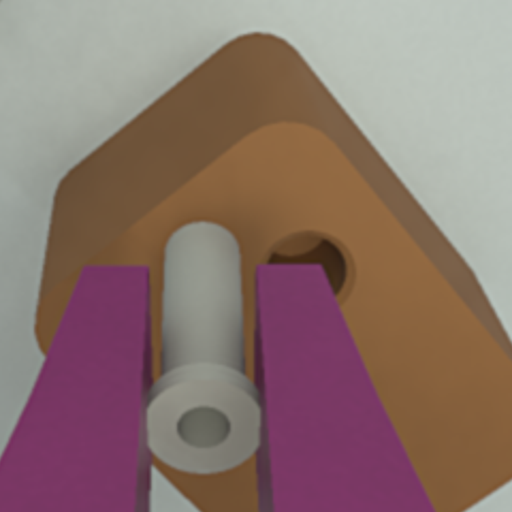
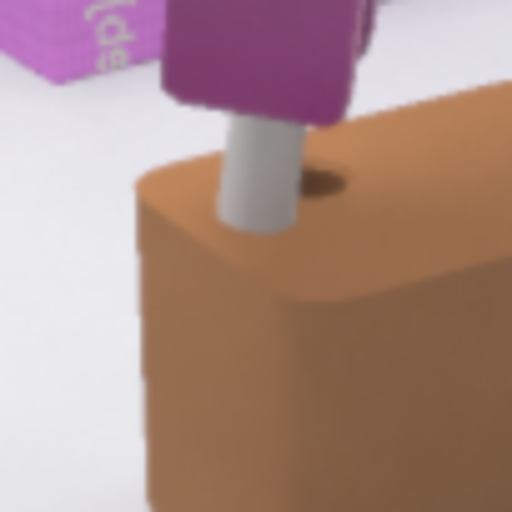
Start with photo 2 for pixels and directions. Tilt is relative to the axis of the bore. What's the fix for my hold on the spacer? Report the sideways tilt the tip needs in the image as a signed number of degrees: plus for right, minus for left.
8°
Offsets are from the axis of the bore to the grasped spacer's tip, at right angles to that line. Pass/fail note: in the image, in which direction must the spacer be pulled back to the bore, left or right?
Right
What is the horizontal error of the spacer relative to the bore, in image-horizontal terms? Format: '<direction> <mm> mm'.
left 4 mm
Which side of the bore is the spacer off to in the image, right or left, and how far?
Left, 4 mm
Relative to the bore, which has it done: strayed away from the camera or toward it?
toward
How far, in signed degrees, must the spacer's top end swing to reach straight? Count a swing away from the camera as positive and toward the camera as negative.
+4°
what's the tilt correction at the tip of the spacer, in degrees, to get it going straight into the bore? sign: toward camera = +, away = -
+4°
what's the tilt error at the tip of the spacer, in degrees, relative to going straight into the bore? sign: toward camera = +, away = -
-4°
